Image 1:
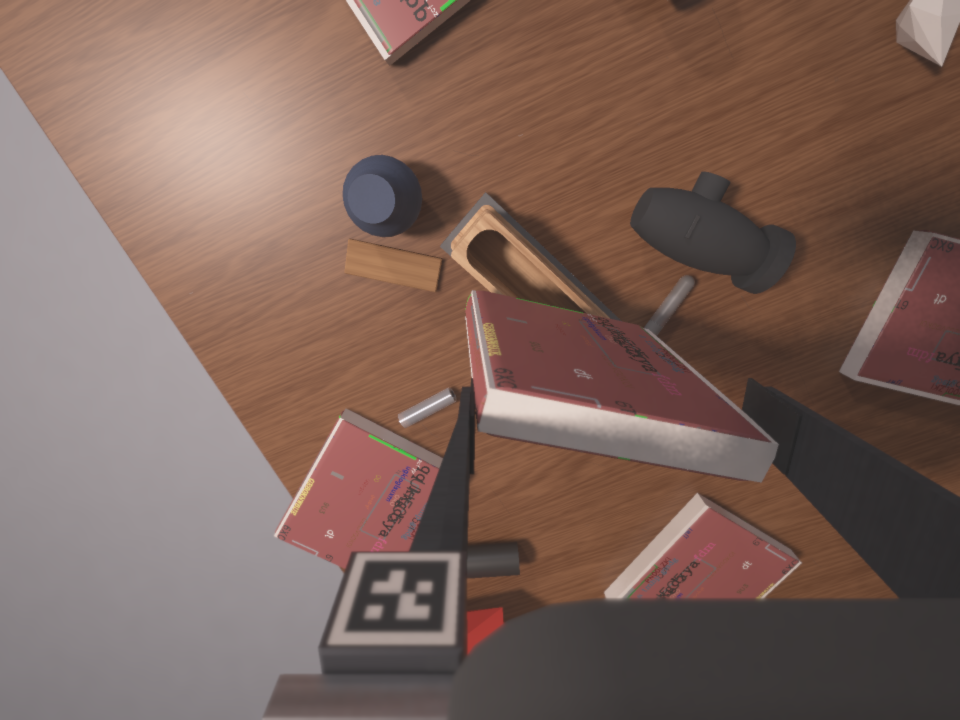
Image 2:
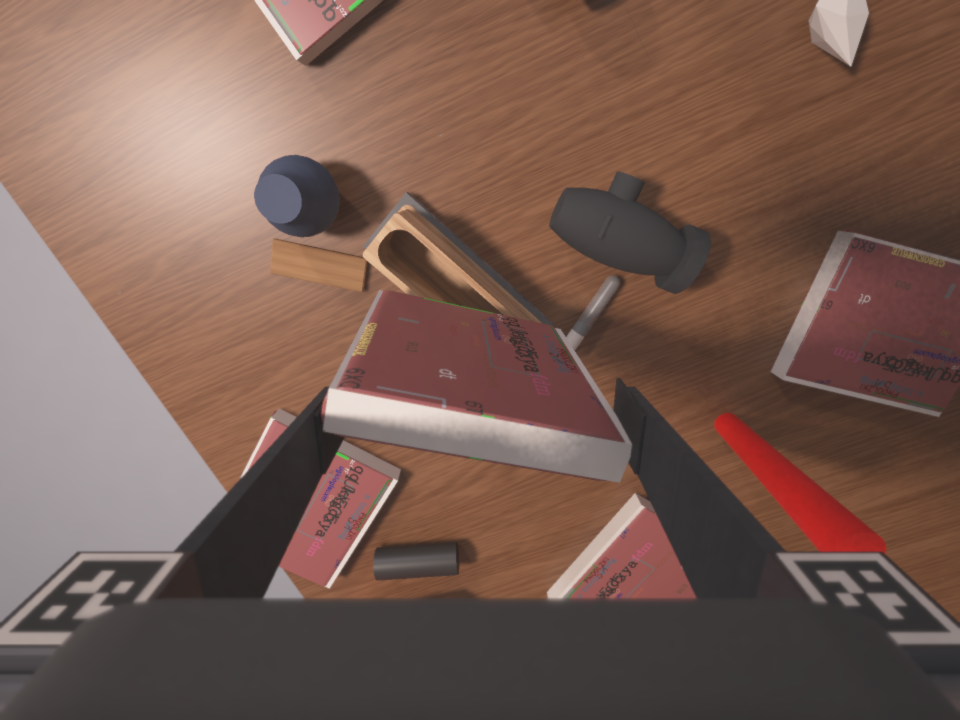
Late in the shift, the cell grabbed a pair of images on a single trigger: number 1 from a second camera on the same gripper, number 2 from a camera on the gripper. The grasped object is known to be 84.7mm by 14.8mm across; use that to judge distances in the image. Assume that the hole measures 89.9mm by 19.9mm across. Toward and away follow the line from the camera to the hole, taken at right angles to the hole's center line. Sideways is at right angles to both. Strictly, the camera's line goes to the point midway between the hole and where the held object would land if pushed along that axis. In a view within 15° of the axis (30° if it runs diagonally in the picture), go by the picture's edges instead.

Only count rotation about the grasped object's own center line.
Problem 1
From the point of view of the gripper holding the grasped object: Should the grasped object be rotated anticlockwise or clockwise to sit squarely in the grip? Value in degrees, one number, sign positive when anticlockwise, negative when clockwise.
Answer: 13.6
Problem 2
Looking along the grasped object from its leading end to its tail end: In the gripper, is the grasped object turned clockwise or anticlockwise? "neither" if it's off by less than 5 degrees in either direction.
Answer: Anticlockwise
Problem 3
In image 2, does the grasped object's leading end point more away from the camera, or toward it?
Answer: Away
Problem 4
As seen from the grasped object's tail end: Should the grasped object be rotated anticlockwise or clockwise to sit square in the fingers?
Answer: Anticlockwise
